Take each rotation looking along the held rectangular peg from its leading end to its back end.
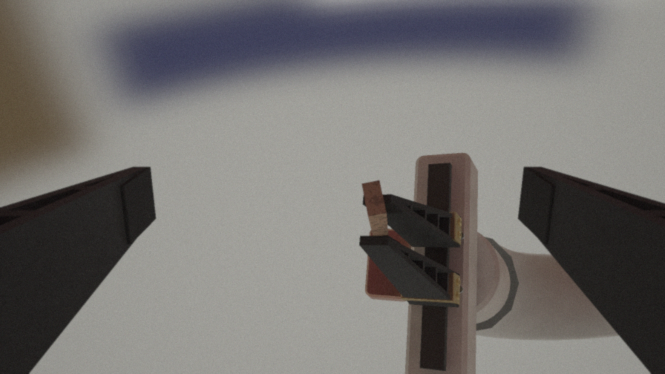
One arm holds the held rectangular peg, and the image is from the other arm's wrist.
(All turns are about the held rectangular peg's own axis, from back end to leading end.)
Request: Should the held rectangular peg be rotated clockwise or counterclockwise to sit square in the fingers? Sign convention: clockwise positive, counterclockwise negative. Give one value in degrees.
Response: 15
